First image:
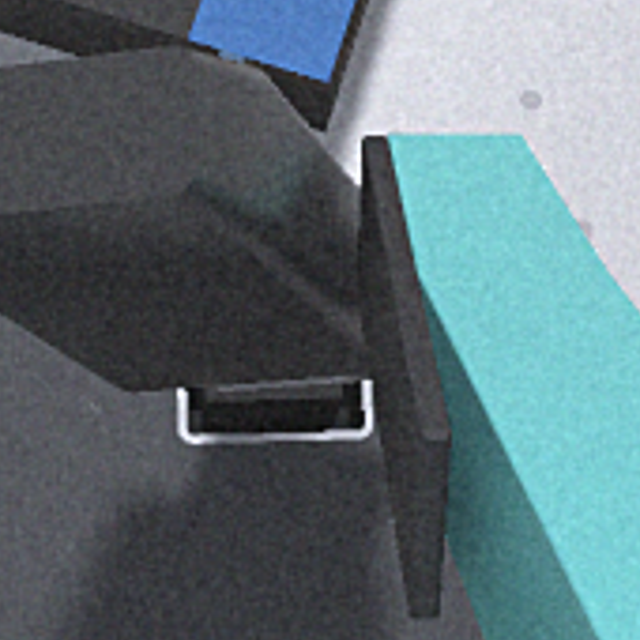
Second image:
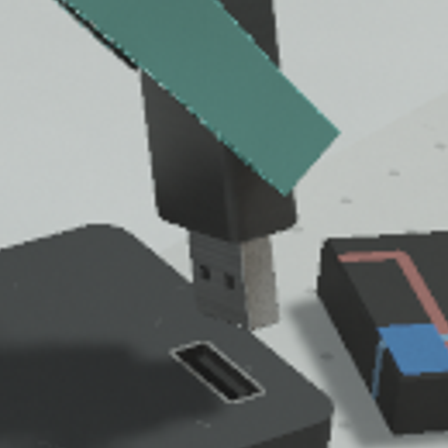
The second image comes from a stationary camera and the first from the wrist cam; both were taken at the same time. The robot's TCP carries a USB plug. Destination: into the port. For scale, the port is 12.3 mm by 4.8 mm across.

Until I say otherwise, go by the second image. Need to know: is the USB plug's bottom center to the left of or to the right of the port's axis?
Right
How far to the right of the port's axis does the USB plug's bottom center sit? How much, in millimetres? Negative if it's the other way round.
1.8
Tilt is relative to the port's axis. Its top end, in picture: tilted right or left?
left
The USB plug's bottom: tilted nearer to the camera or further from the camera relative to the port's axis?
Nearer
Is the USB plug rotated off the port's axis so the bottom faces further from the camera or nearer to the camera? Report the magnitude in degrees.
Nearer, 14 degrees
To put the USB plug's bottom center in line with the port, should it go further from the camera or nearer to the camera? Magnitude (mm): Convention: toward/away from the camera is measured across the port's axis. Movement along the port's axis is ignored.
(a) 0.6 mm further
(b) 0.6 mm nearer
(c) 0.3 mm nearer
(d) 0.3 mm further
a
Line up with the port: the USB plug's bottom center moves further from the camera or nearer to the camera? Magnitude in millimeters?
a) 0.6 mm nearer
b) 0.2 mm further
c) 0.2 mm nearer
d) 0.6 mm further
d
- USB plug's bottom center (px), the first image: [304, 352]
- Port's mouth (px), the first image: [274, 399]
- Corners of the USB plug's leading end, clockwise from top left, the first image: [216, 327], [392, 312], [394, 379], [217, 392]
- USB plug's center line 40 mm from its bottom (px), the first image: [101, 177]
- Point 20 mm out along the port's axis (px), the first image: [290, 320]
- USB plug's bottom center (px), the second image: [238, 317]
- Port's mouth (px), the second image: [217, 372]
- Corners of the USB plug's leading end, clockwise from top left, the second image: [195, 312], [226, 302], [281, 322], [250, 332]
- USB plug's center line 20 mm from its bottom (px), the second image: [219, 158]
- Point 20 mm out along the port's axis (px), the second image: [232, 232]
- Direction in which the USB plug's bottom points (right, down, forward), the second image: [0.10, 0.94, 0.32]
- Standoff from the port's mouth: 8.5 mm
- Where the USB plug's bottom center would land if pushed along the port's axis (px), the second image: [231, 376]
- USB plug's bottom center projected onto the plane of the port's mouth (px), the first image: [296, 385]
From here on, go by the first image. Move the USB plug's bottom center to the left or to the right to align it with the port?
Left
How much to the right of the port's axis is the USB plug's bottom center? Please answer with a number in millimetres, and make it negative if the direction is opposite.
1.6
